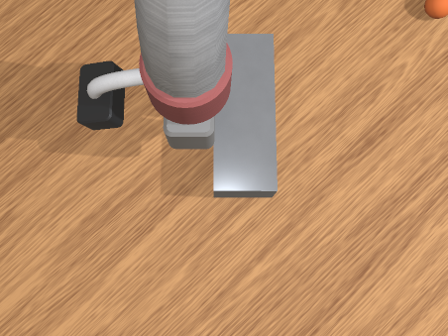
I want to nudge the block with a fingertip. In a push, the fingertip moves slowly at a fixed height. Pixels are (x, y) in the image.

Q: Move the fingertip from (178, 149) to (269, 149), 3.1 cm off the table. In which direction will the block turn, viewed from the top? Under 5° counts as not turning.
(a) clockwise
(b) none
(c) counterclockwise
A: c

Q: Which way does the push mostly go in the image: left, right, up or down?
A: right
